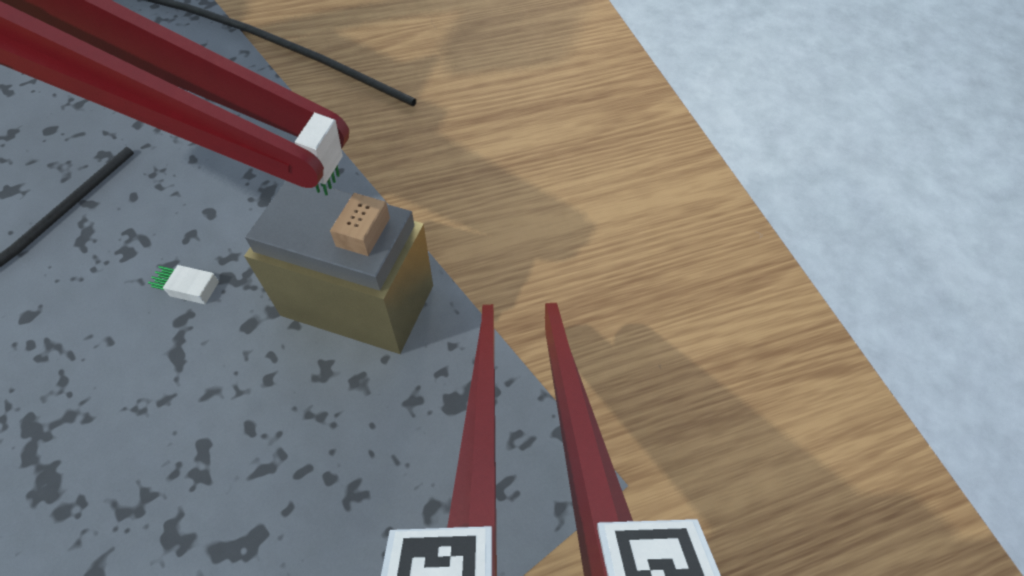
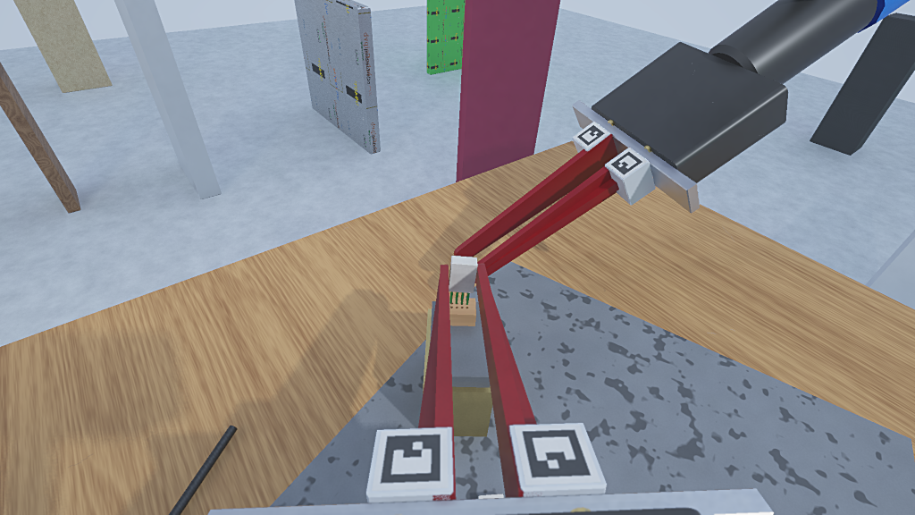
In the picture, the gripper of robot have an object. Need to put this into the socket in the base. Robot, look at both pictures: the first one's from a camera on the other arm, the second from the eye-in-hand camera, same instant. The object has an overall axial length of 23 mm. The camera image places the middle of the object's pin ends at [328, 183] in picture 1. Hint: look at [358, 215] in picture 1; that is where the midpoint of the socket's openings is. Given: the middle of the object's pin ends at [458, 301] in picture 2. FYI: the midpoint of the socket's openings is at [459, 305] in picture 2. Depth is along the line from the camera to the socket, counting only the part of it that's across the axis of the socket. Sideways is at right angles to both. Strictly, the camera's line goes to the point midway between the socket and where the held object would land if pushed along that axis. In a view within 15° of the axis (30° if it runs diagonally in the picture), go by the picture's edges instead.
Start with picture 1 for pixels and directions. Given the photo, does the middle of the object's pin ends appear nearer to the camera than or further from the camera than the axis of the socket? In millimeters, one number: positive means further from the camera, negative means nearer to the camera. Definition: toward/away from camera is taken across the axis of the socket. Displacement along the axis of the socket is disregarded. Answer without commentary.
5.7
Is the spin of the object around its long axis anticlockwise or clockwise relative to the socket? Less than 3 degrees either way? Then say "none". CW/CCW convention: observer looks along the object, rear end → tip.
none
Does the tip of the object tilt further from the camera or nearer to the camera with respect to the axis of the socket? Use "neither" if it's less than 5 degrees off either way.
Further
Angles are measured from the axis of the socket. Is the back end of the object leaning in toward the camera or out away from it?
toward
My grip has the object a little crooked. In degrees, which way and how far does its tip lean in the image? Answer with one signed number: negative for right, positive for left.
3°
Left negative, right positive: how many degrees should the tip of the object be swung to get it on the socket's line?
3°
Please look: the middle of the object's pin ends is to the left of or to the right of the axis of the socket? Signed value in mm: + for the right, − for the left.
-5.6
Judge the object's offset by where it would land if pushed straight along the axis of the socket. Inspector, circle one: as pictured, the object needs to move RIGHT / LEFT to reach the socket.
Right
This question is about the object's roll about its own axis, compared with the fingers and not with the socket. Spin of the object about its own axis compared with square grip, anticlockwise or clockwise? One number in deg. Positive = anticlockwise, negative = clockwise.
-1
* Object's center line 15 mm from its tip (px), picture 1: [320, 150]
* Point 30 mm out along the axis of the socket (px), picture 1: [337, 144]
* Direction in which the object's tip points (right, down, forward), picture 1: [-0.12, 0.44, 0.89]
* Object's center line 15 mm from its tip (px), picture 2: [462, 275]
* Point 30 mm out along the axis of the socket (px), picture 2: [462, 259]
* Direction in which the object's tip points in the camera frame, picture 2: [-0.10, 0.83, 0.55]
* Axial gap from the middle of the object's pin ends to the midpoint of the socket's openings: 10.8 mm
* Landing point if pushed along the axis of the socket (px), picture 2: [457, 317]
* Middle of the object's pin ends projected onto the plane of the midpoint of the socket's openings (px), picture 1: [336, 206]
